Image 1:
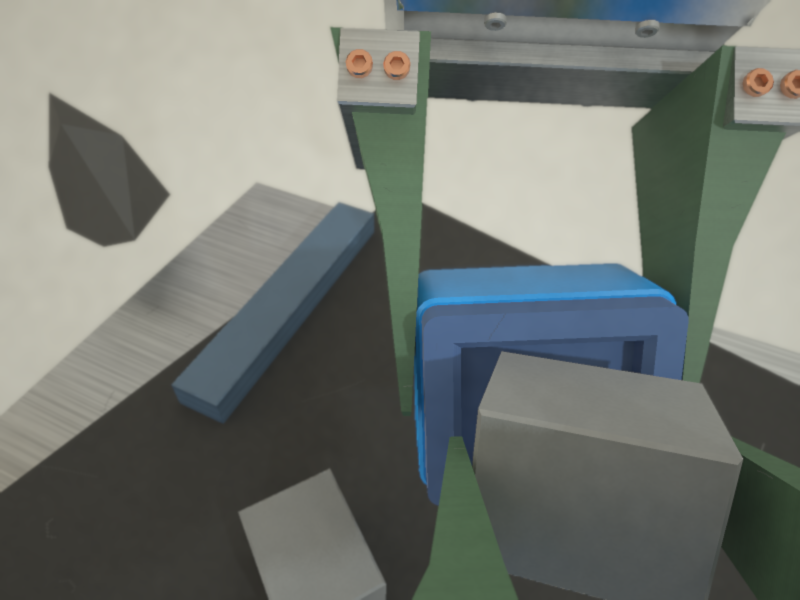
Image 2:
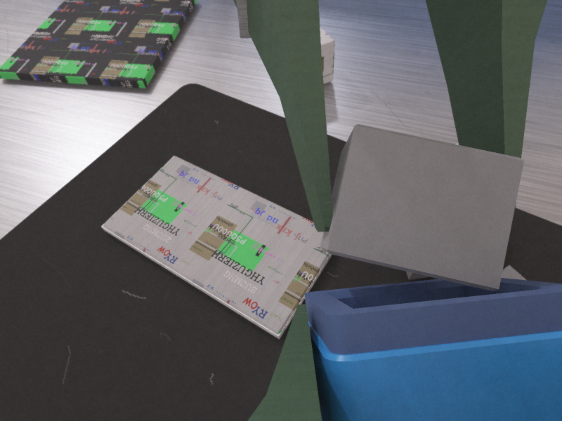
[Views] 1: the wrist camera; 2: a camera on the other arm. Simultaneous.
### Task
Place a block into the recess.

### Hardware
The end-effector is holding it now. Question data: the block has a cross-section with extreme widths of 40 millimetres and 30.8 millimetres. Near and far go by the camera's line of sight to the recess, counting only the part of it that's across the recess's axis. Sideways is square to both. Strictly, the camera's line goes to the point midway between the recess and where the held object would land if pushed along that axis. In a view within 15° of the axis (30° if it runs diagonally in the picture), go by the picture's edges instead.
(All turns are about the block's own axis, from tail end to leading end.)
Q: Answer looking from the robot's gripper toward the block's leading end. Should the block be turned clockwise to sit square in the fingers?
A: no
